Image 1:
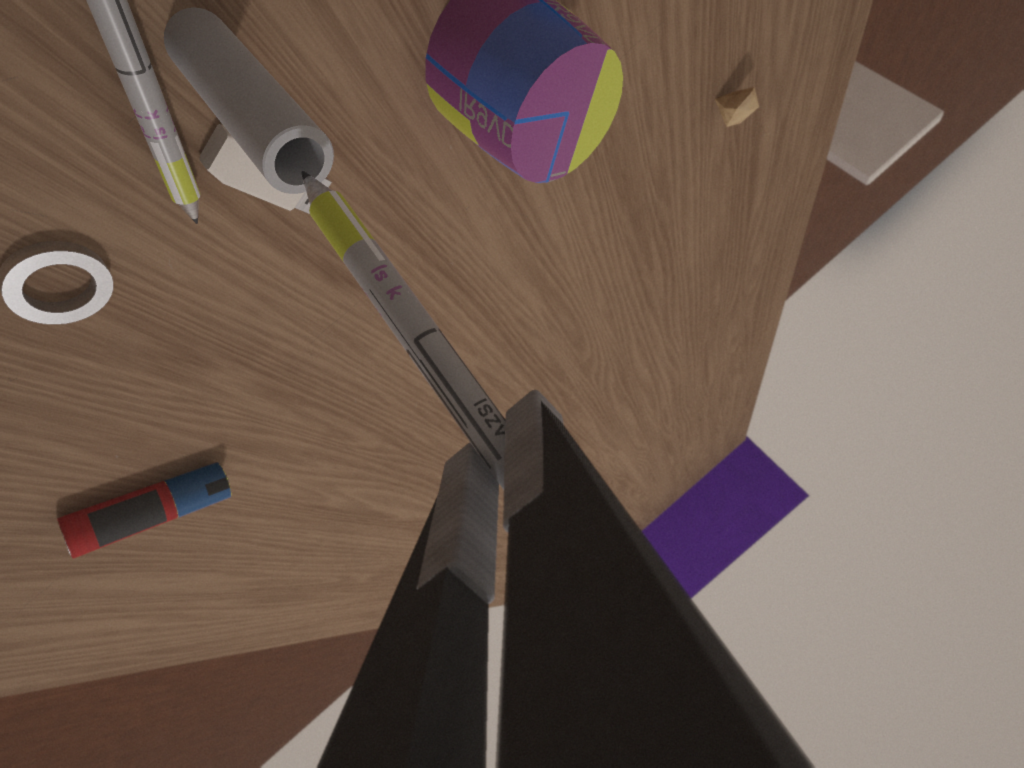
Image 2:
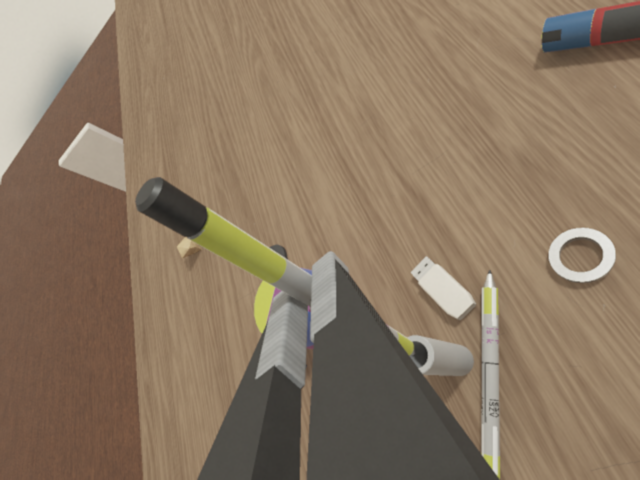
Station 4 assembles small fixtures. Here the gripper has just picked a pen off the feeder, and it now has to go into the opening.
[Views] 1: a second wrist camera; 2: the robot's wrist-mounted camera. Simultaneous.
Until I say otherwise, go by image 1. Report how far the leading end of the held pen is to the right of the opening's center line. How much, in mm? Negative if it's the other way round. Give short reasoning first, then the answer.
Leading end at [302, 172], opening at [300, 162]
Gap along the axis ≈ 3.3 mm
Pushed straight in, it lands at [296, 164]
Its miss has a component of 4.4 px to the left
Scale that way ≈ 4.38 px/mm
Offset = 4.4 / 4.38 = 1.0 mm
Answer: -1.0

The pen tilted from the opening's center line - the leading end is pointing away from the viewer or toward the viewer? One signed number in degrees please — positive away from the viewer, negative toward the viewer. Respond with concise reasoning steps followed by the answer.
If it were straight, the pen would be seen about 40° from end-on
It's seen about 50° from end-on
Its back end leans 50 - 40 = 10° away from the viewer, so its leading end points toward the viewer
Answer: -10

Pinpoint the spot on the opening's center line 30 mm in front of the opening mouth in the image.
[366, 239]

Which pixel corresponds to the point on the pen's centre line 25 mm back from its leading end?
[360, 252]

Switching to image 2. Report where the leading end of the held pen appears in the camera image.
[414, 353]

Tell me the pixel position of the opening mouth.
[415, 354]

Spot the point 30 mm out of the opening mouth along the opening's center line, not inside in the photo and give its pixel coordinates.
[384, 350]

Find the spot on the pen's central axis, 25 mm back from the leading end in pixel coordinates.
[389, 338]

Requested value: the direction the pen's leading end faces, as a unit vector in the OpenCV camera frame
[0.58, 0.43, 0.69]

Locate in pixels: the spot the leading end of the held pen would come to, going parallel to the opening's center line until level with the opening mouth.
[417, 354]
